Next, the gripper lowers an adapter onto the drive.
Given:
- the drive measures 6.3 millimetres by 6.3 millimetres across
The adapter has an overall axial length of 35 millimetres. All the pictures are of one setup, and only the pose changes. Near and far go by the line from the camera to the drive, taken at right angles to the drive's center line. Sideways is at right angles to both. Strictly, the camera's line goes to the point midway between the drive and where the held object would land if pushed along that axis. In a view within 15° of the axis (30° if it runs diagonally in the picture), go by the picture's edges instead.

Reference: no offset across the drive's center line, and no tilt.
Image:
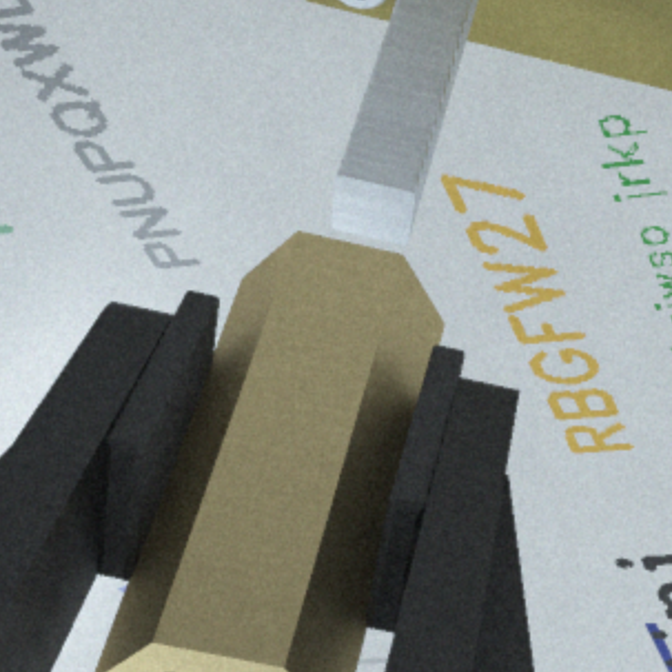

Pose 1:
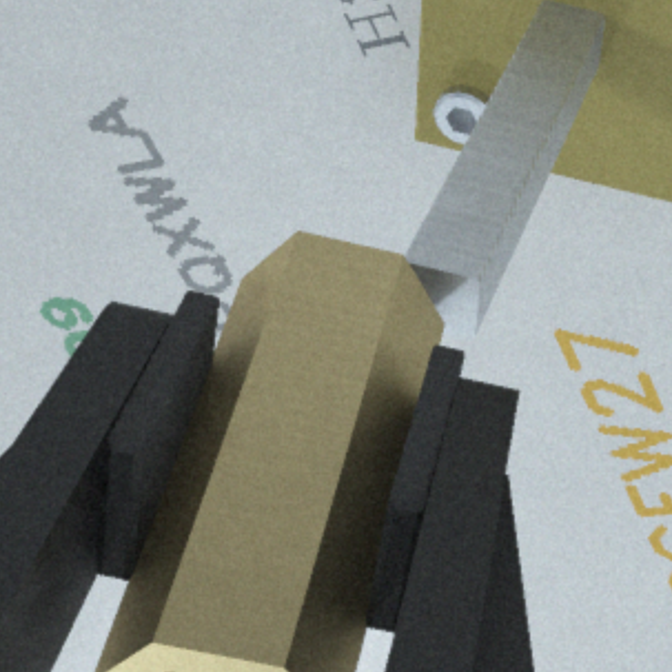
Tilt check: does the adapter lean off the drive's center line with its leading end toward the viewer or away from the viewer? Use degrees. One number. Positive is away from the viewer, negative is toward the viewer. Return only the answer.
-6
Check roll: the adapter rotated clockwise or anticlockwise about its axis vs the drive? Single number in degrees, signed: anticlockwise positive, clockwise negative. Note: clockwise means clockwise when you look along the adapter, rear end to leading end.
-6
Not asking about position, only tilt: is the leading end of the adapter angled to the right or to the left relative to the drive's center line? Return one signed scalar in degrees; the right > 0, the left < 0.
-9
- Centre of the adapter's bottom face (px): (345,298)
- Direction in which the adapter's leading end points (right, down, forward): [0.08, -0.75, 0.65]

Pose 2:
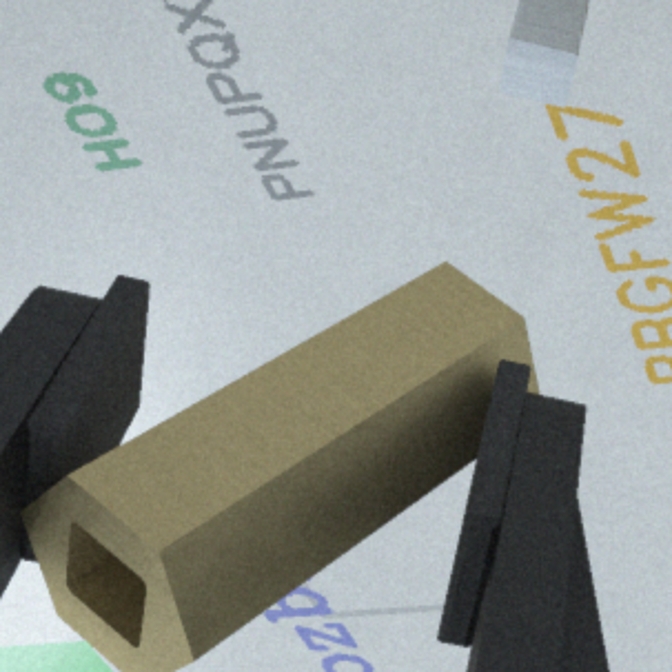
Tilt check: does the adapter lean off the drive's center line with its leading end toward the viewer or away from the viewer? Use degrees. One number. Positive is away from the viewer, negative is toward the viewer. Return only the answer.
8
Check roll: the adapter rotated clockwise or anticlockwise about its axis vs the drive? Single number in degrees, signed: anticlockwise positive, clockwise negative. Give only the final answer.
0
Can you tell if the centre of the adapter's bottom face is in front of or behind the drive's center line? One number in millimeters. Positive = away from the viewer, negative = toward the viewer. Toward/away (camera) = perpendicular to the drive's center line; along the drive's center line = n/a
2
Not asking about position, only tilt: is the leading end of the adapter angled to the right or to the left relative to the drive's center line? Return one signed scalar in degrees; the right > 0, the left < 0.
32
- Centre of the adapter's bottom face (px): (469,352)
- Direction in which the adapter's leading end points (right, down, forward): [0.53, -0.41, 0.74]

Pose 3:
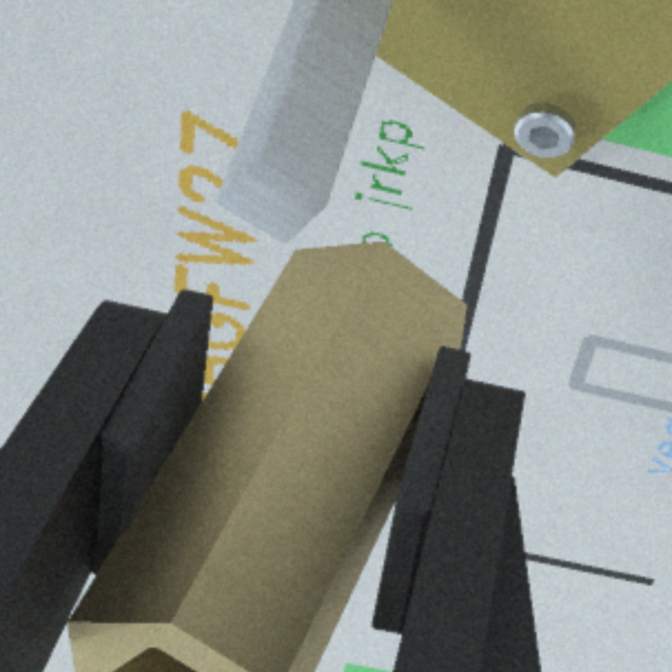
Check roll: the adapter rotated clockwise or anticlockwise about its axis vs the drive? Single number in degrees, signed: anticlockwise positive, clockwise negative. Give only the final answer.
1
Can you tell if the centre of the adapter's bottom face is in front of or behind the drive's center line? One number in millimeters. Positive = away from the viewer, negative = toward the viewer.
4
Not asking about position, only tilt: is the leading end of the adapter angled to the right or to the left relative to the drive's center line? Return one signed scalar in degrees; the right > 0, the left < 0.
10
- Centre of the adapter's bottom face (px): (379,308)
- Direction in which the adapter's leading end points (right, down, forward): [0.22, -0.69, 0.68]

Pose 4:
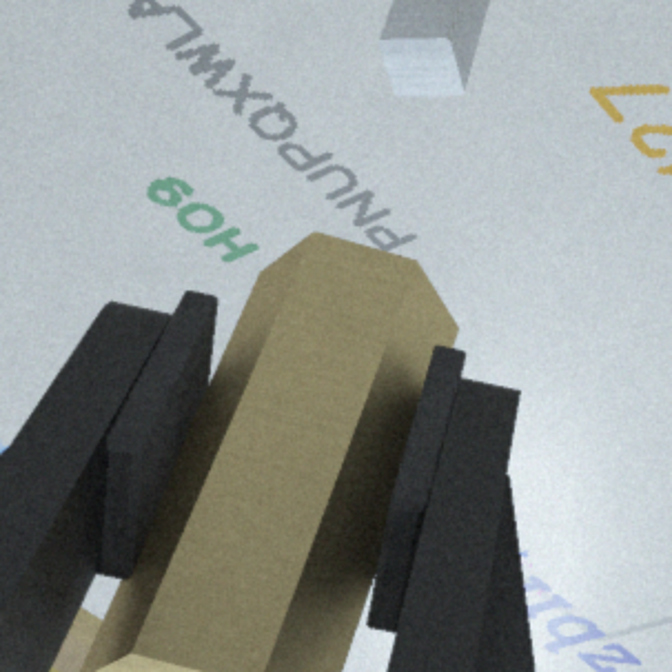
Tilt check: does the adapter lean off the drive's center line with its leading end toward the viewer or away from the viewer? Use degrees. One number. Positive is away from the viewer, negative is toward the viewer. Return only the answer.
-4
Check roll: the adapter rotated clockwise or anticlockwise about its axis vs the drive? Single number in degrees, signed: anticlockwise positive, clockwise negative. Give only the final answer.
-20
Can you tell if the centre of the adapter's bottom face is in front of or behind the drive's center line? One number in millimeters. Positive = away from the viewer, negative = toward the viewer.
1
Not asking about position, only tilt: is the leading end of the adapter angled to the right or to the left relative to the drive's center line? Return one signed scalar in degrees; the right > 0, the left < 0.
4
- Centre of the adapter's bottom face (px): (361,297)
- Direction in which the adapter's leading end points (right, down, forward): [0.17, -0.78, 0.61]

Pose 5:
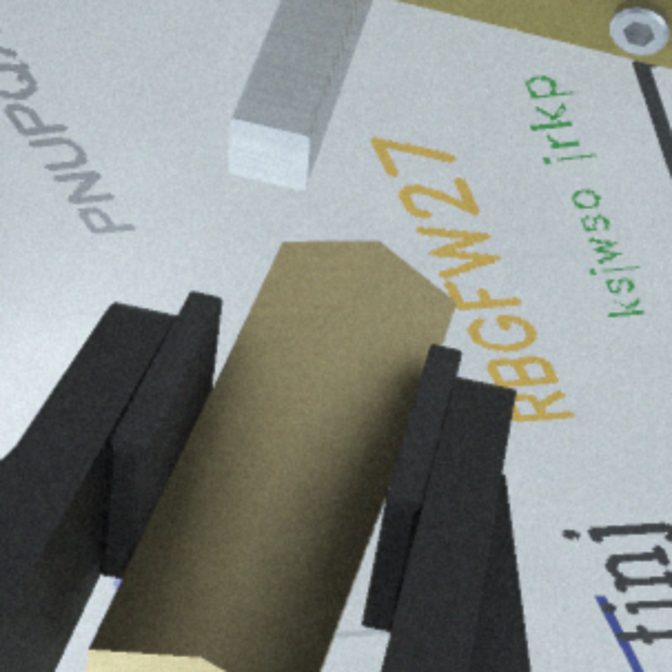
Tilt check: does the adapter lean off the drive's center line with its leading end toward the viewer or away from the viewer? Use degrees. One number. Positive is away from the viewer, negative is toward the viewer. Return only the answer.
-3
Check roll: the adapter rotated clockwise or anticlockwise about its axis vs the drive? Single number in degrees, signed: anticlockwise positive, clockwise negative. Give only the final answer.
25
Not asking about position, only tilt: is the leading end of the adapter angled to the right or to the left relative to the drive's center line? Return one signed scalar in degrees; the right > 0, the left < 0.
5
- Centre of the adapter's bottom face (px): (363,299)
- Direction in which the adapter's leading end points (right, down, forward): [0.18, -0.76, 0.63]

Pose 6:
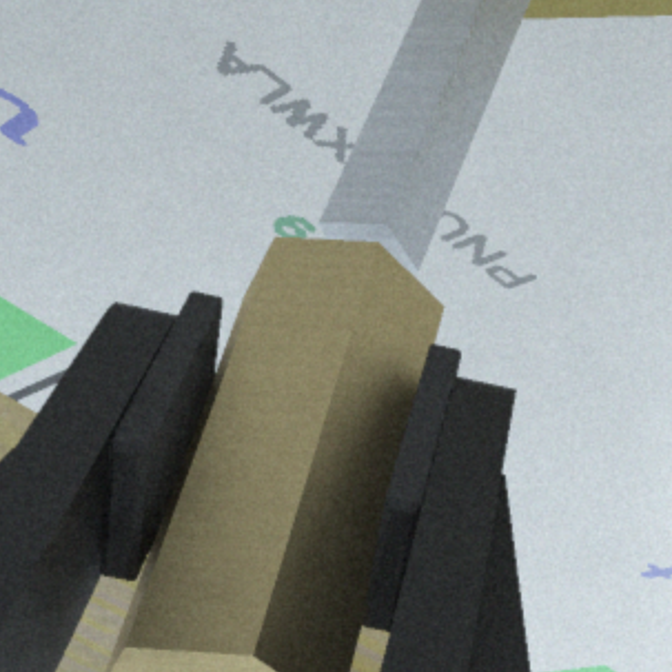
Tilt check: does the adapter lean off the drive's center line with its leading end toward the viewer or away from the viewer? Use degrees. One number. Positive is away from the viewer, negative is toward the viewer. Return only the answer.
11
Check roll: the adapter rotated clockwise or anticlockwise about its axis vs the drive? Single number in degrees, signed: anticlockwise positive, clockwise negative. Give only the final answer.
-13
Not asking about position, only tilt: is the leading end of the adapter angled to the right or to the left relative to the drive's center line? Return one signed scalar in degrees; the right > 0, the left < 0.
-5
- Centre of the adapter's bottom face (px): (344,298)
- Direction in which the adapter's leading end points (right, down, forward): [0.08, -0.75, 0.65]

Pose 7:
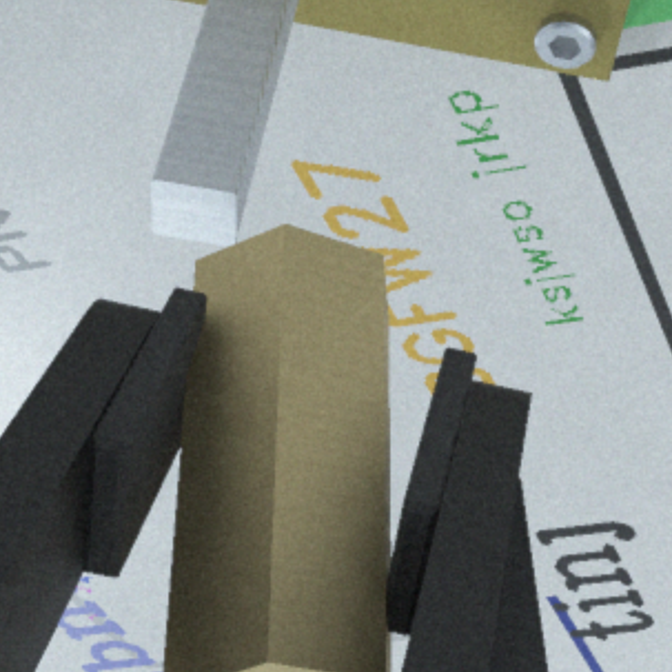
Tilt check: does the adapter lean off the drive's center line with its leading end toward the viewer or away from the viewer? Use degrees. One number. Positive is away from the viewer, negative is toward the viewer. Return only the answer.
0
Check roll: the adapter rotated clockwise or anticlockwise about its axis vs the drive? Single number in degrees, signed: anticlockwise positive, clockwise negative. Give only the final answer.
-22
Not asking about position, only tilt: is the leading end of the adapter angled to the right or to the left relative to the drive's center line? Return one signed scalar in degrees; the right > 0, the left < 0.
-8
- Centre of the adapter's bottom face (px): (295,286)
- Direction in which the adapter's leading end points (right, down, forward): [-0.12, -0.81, 0.58]
